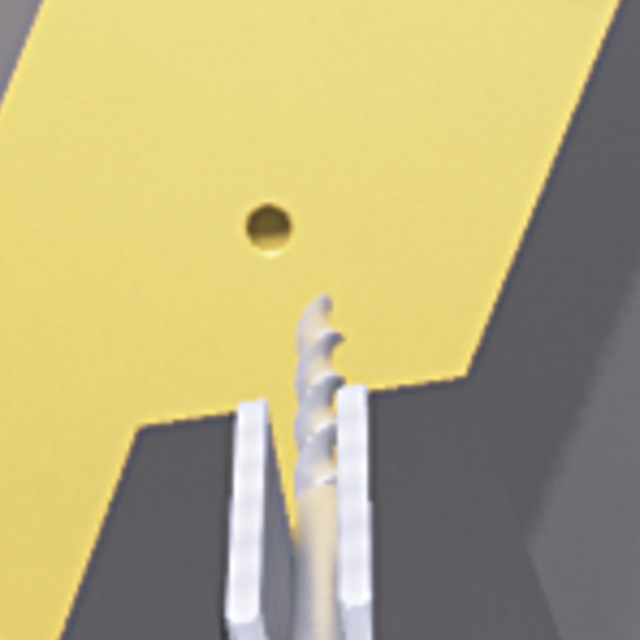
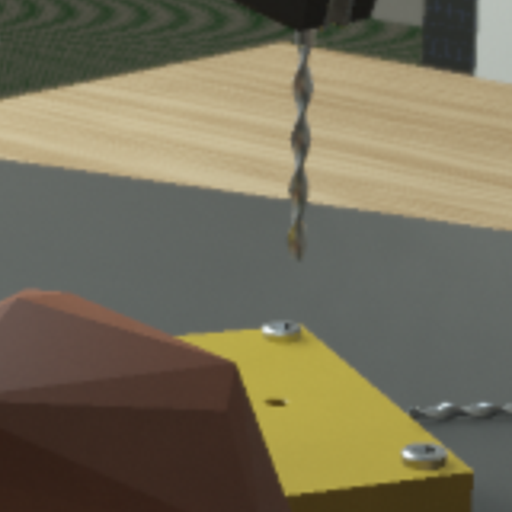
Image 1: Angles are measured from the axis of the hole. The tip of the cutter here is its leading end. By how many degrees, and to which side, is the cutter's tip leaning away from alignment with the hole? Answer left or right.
2 degrees, left
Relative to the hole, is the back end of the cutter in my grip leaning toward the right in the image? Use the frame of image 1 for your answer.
Yes
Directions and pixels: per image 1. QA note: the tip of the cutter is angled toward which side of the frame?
Left
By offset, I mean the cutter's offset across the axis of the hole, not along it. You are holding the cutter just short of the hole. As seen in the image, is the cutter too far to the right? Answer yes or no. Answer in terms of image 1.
Yes
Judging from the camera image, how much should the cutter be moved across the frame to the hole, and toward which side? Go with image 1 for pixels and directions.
4.4 mm toward the left
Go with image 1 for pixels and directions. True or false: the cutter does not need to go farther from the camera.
False
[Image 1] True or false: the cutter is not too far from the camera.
True
